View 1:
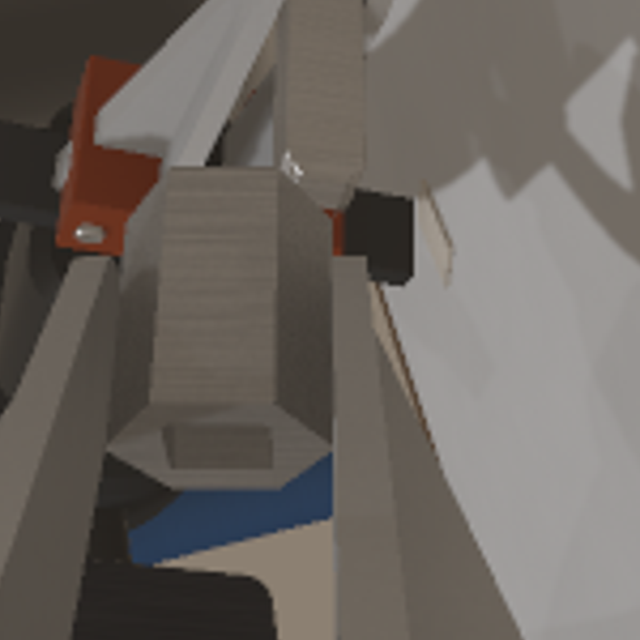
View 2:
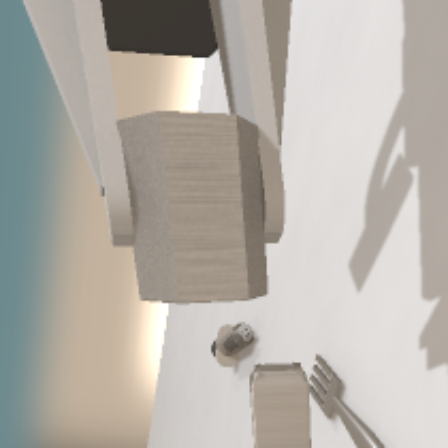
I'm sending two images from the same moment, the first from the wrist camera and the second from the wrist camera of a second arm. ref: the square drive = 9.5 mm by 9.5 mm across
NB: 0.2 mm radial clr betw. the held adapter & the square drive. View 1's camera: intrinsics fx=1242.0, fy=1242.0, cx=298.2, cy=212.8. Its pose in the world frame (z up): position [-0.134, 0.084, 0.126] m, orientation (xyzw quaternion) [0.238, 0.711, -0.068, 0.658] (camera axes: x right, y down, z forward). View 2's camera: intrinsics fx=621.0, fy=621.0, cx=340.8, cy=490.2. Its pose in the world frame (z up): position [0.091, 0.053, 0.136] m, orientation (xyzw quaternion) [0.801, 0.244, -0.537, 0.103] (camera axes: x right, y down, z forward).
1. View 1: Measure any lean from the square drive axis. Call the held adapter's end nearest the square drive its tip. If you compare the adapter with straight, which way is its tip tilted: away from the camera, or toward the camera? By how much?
Away from the camera, 2 degrees
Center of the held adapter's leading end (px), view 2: [206, 297]
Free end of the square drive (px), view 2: [278, 367]

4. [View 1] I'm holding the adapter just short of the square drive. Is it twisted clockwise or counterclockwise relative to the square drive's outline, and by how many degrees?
Counterclockwise, 13 degrees.

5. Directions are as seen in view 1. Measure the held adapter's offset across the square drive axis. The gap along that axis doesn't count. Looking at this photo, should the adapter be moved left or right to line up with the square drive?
It should be moved right.
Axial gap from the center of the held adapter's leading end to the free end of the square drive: 1.04 cm
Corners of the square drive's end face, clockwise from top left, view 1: [291, 170], [358, 179], [342, 216], [278, 208]
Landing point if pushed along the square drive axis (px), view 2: [212, 359]
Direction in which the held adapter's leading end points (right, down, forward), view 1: [0.01, -0.82, 0.57]
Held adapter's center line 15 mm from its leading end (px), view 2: [196, 199]
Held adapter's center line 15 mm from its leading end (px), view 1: [223, 346]
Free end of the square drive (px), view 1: [317, 194]

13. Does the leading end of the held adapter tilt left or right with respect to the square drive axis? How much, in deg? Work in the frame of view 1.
0°
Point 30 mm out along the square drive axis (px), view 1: [317, 437]
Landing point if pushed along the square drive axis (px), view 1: [233, 138]
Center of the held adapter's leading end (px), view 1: [229, 219]

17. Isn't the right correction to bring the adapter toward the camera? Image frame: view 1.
No
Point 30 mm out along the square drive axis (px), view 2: [266, 162]
